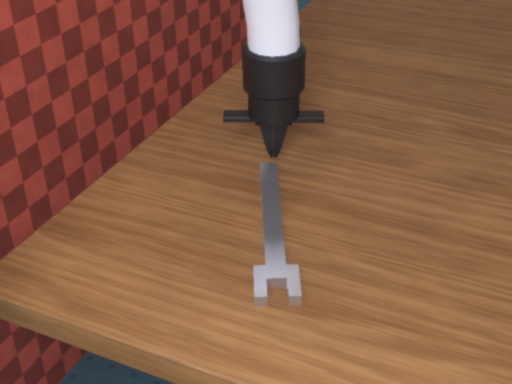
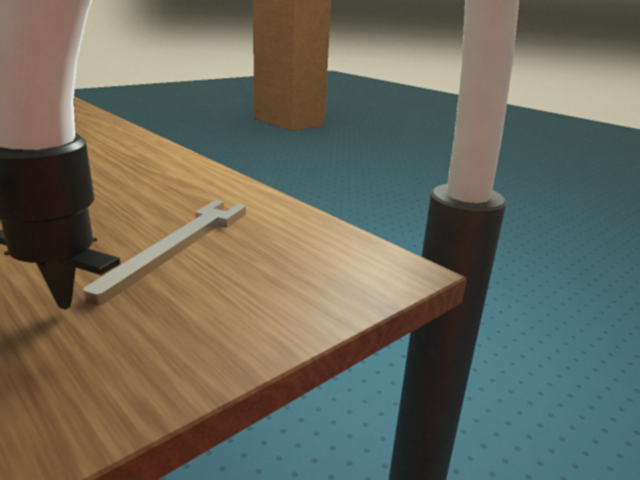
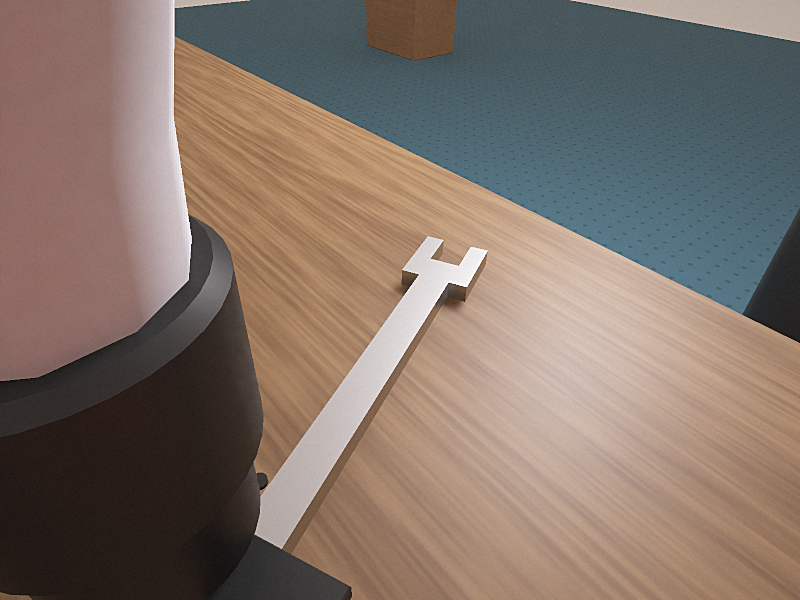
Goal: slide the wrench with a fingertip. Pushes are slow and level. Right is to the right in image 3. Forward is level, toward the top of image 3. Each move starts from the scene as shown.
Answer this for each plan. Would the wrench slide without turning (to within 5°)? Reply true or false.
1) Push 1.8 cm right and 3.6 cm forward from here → true
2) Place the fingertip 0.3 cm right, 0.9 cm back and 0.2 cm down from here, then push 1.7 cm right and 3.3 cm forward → true
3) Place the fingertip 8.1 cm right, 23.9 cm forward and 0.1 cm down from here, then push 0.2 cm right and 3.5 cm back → true
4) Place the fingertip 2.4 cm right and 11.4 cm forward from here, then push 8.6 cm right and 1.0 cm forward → false
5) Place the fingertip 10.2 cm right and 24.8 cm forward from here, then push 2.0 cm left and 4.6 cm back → true
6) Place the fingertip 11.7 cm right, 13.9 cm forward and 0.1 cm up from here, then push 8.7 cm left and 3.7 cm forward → false
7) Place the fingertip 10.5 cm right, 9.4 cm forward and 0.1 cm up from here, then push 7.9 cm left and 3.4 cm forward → false
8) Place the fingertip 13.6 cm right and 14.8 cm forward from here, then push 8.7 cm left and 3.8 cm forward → false
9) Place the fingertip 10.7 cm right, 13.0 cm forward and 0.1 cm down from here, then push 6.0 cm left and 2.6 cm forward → false
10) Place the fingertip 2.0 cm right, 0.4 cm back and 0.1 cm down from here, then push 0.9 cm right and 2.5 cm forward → true
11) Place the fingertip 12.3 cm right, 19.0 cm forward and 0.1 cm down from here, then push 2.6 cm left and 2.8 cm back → true
